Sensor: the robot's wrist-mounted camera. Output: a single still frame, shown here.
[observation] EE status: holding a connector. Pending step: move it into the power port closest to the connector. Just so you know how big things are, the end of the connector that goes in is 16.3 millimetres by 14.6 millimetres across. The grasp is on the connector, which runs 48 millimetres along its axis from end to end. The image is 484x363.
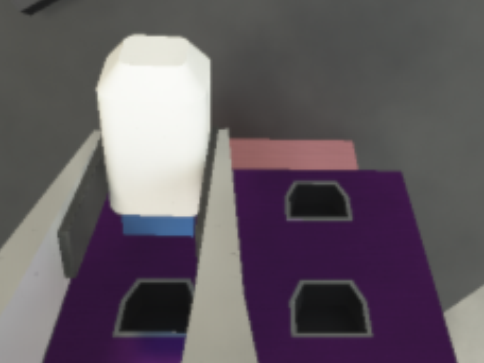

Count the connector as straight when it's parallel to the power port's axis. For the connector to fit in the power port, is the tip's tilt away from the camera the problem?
Yes

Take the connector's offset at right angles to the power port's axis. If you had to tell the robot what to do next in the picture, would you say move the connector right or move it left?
I'd say move it left.

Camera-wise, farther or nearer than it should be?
Farther

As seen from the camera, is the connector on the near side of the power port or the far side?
far

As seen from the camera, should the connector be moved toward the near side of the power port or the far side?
near
